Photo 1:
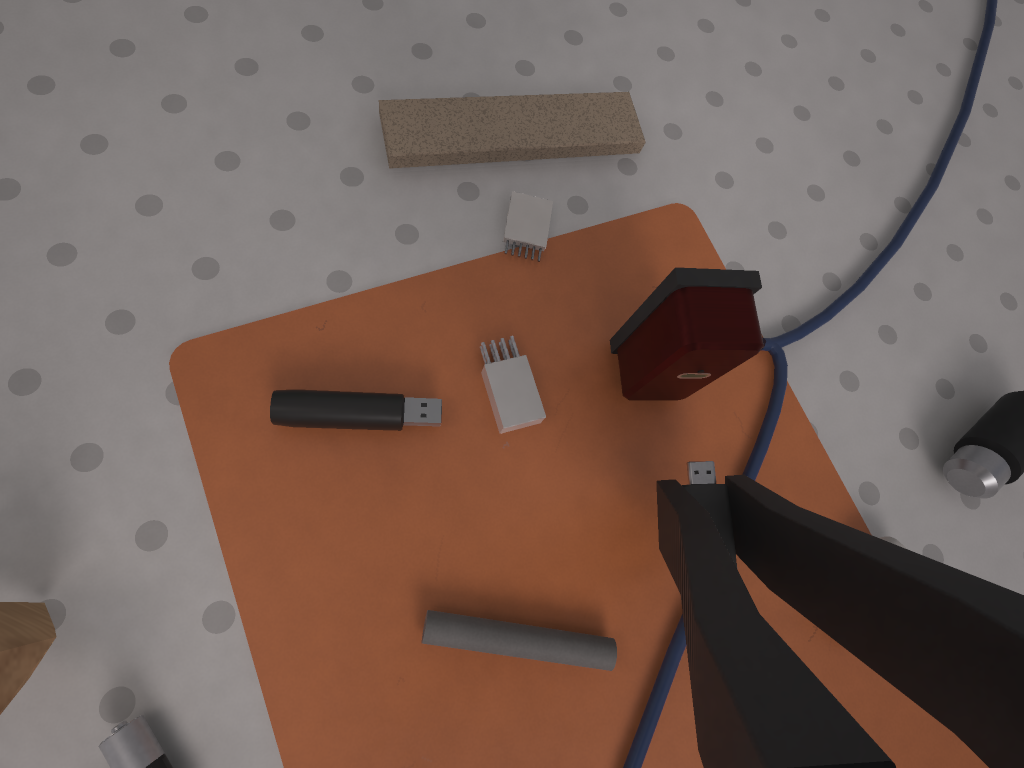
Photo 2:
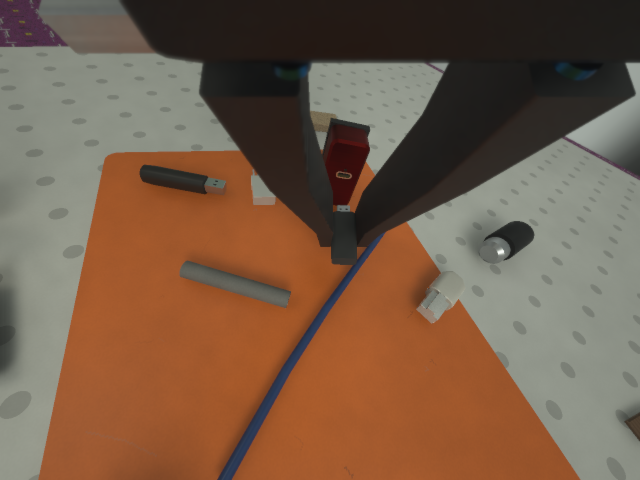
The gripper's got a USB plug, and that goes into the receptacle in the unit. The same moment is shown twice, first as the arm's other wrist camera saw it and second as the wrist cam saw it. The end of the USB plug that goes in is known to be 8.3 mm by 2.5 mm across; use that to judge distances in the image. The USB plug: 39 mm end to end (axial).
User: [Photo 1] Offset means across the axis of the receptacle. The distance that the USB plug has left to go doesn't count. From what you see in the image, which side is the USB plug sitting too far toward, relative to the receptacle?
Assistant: The left
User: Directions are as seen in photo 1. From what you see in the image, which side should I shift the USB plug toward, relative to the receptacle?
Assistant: The right
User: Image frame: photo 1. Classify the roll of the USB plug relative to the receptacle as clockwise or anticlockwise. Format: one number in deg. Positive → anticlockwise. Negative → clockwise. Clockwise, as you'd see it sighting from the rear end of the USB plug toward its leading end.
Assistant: 12
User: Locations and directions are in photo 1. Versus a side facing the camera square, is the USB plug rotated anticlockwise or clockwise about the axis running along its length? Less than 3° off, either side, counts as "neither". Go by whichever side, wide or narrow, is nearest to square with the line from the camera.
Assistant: Clockwise
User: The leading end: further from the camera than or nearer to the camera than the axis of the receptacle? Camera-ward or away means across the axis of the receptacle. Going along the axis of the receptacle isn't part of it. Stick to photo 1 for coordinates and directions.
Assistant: Further
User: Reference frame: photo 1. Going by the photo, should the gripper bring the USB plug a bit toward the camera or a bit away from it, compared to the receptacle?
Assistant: A bit toward the camera, 2.4 mm.
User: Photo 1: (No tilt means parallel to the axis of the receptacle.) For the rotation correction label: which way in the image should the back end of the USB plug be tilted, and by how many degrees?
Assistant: Right, 3°
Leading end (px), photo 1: (700, 461)
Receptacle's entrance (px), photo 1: (694, 375)
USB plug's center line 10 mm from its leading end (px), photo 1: (703, 495)
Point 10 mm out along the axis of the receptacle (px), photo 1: (699, 406)
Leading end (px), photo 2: (343, 206)
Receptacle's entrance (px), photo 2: (343, 175)
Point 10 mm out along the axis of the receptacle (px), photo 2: (344, 185)
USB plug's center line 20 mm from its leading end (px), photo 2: (343, 232)
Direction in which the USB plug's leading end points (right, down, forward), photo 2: [0.04, -0.82, 0.57]
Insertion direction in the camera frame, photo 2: [0.01, -0.79, 0.62]
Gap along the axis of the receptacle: 26.6 mm
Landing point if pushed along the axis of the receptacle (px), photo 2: (341, 178)
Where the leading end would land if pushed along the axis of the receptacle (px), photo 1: (687, 378)
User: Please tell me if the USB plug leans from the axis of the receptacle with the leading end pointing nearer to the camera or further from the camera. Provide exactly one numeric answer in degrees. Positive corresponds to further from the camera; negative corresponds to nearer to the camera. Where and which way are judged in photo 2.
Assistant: -3
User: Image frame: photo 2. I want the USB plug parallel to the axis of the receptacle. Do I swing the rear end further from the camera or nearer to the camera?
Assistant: Nearer
